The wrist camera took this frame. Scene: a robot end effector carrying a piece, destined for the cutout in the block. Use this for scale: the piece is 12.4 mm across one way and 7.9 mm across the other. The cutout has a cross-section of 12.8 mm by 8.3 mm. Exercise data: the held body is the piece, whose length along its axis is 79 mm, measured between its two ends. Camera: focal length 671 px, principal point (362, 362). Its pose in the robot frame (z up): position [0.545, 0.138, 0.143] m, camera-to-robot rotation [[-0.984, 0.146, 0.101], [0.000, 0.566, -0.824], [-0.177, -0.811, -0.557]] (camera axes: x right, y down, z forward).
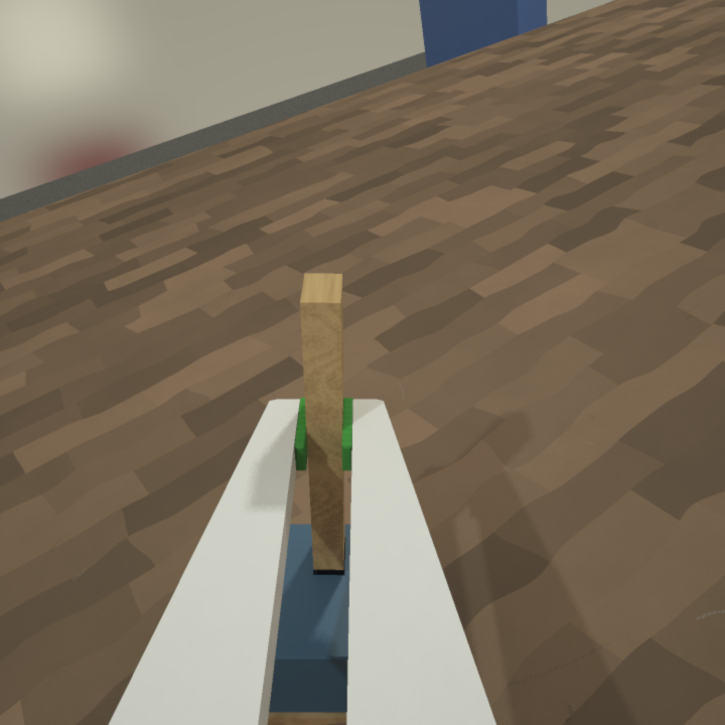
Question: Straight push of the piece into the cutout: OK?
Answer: Yes. It's lined up and straight, so push it straight in.
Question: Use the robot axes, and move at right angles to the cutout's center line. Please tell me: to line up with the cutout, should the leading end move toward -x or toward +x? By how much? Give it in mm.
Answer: 0 mm
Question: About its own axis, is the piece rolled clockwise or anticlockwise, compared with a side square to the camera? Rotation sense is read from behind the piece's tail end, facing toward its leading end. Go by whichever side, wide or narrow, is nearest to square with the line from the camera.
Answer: Clockwise
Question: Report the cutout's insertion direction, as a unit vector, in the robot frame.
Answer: [0.18, 0.00, -0.98]
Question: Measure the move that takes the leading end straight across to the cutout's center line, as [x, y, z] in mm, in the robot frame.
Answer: [0.0, 0.0, 0.0]
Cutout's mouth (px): (329, 555)
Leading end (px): (329, 550)
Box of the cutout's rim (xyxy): [313, 537, 345, 575]
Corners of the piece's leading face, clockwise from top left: (316, 532), (344, 532), (343, 569), (313, 569)
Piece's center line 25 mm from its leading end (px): (327, 483)
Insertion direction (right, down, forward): [0.00, 0.82, 0.57]
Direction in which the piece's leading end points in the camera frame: [-0.01, 0.82, 0.57]
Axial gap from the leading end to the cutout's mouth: 2 mm
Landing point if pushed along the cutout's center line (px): (329, 555)
